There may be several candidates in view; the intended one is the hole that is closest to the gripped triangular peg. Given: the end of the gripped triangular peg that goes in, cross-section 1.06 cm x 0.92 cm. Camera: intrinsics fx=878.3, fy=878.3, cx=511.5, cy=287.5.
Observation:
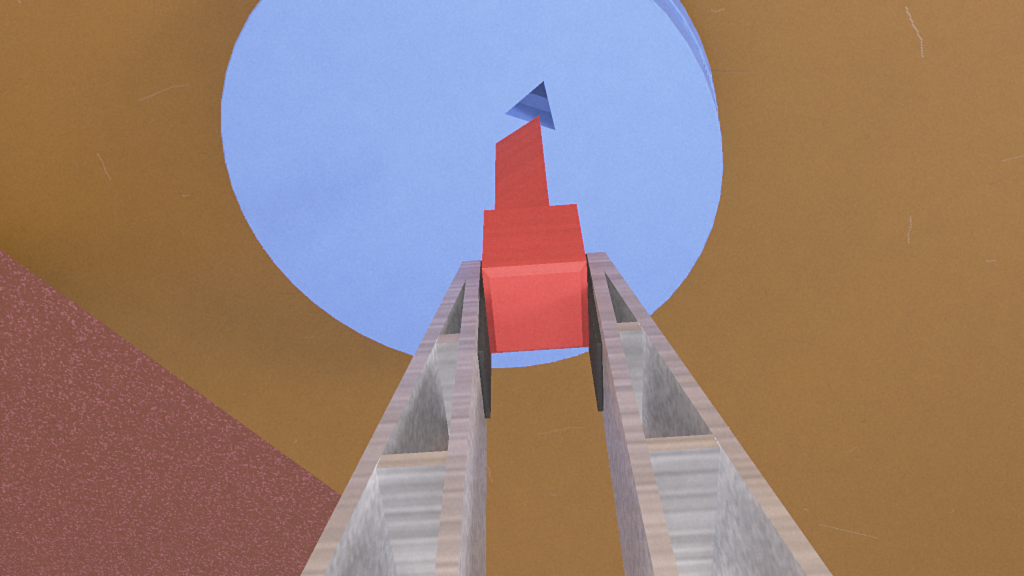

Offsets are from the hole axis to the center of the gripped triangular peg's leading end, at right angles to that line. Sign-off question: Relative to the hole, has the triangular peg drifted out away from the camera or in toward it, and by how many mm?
In toward the camera, 3.0 mm

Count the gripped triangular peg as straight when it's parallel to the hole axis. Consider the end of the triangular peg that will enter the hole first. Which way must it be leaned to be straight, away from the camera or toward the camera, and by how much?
Toward the camera, 7°

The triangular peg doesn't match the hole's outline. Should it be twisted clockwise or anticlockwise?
anticlockwise

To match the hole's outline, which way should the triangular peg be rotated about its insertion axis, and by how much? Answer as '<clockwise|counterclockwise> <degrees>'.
counterclockwise 10

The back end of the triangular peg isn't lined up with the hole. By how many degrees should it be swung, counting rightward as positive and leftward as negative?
-7°

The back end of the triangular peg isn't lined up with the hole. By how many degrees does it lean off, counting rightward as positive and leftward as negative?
+7°
